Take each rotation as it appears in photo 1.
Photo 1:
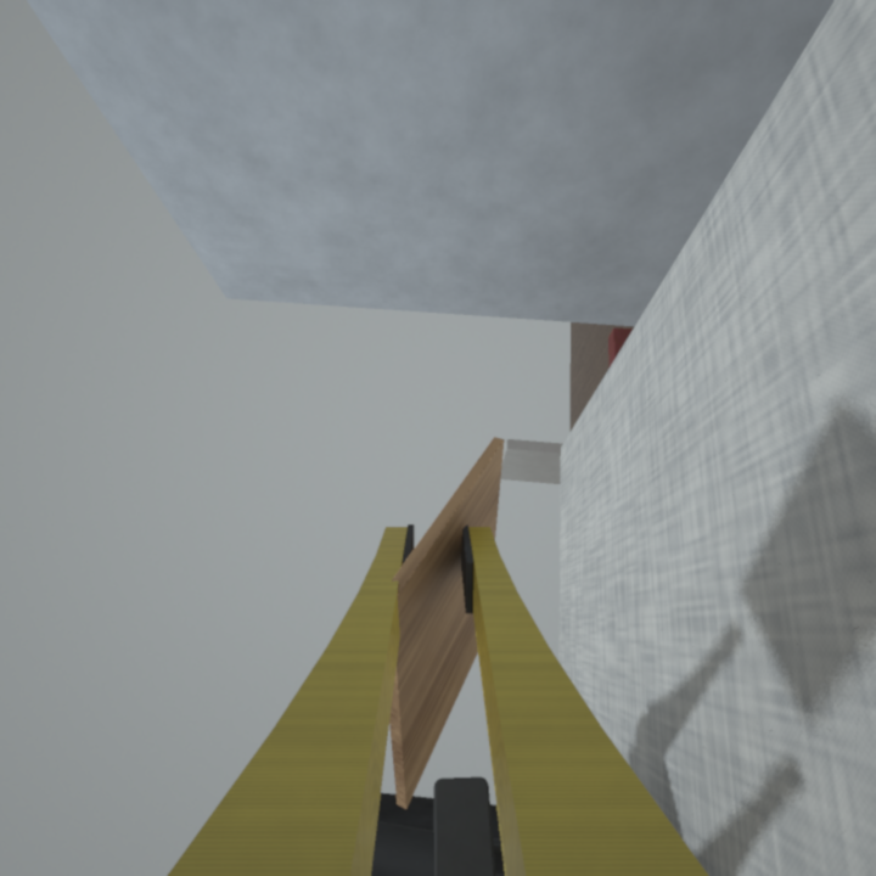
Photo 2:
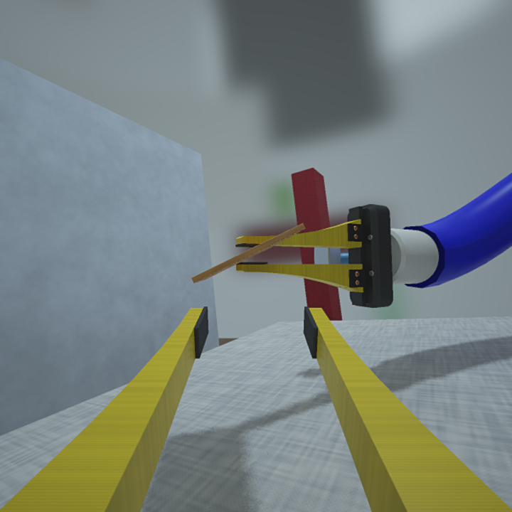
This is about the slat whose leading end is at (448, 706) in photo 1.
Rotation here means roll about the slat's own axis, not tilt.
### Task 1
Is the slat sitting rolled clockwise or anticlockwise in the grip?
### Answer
clockwise
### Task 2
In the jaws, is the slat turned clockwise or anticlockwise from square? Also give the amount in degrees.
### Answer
clockwise, 25.6 degrees
